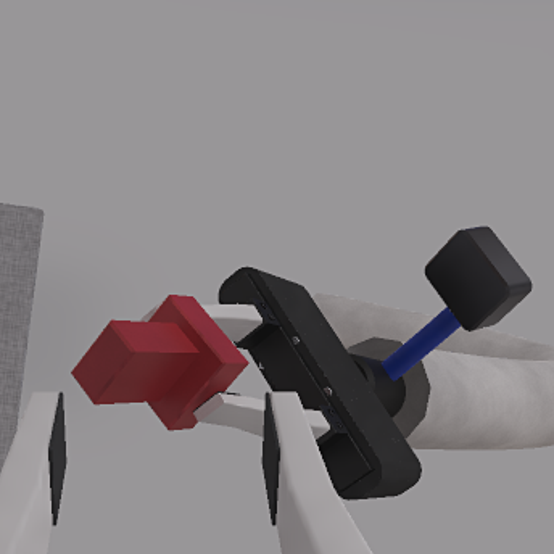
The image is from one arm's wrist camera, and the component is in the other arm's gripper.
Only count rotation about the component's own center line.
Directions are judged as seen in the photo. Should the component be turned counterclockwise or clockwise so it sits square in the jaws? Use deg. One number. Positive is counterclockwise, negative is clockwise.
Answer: -8.4

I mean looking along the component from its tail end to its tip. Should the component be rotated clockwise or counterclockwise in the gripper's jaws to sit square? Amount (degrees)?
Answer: counterclockwise, 8.4°

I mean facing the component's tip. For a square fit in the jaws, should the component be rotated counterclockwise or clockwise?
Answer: clockwise

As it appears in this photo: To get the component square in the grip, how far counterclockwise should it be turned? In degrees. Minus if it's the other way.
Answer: -8.4
